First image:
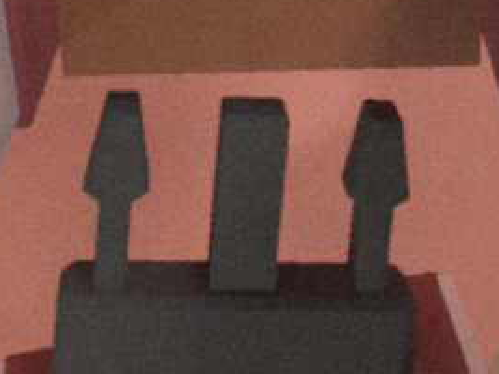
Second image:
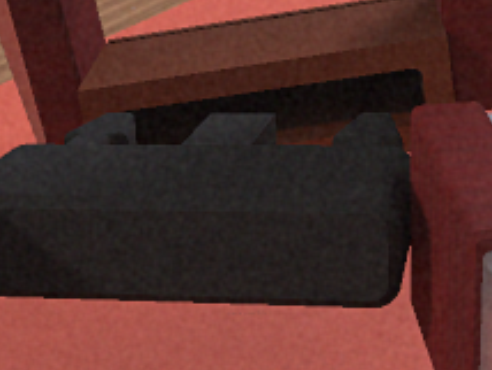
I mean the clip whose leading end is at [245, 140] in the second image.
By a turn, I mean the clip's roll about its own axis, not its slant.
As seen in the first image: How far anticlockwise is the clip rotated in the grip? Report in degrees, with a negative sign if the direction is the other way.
1
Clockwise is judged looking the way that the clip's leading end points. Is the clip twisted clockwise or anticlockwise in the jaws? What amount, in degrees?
clockwise, 1°
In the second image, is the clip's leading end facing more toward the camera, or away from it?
away
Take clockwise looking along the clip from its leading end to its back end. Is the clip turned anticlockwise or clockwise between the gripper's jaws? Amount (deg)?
anticlockwise, 1°
